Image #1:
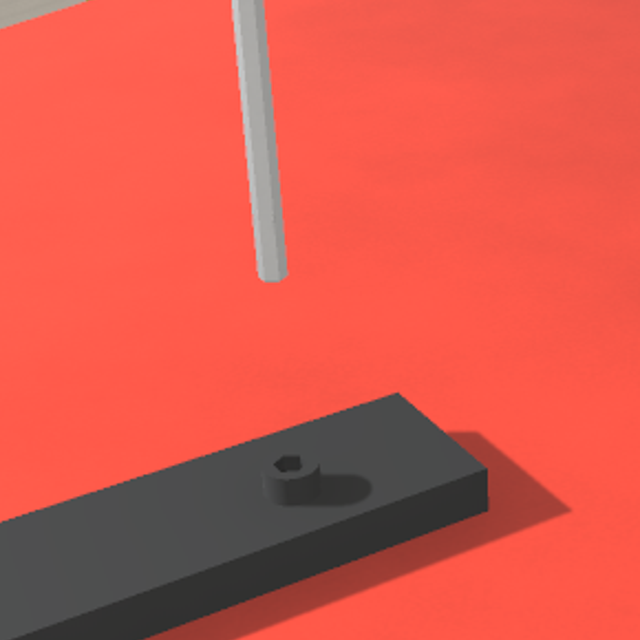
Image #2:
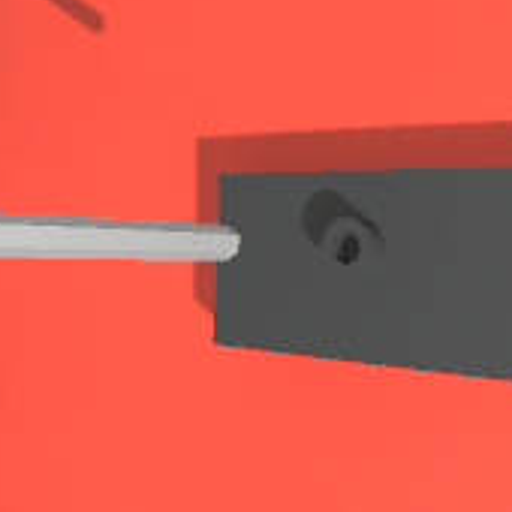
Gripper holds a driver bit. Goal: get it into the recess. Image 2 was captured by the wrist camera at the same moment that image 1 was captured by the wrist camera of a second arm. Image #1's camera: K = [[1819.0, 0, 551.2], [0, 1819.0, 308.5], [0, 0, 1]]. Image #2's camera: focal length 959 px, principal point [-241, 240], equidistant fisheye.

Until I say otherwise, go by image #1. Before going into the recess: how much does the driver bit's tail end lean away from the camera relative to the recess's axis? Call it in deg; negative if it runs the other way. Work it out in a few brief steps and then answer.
If it were straight, the driver bit would be seen about 64° from end-on
It's seen about 64° from end-on
Its tail end leans 64 - 64 = 0°
So: 0
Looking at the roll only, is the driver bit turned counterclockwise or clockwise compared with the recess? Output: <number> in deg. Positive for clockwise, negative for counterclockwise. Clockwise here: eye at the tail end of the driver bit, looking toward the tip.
0
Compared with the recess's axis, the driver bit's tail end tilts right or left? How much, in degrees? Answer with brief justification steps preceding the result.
Tip at [273, 277]
30 mm back along its center line: [252, 48]
If it were straight, that would be at [251, 48]
The difference has a component of 0.1 px right
At about 8.62 px/mm, that's 0.1 / 8.62 = 0.0 mm
Its tail end leans asin(0.0 / 30) = 0° that way
So: 0 degrees
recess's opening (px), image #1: [290, 463]
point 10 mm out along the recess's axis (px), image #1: [284, 398]
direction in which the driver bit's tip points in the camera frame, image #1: [0.01, 0.89, 0.46]
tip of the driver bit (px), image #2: [227, 243]
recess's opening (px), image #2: [346, 248]
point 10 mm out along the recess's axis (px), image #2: [308, 246]
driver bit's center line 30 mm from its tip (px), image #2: [24, 236]
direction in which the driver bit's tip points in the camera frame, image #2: [0.89, 0.02, 0.45]
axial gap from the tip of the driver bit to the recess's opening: 27.5 mm
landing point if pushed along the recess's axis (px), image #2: [346, 247]
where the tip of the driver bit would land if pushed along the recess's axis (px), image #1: [290, 463]
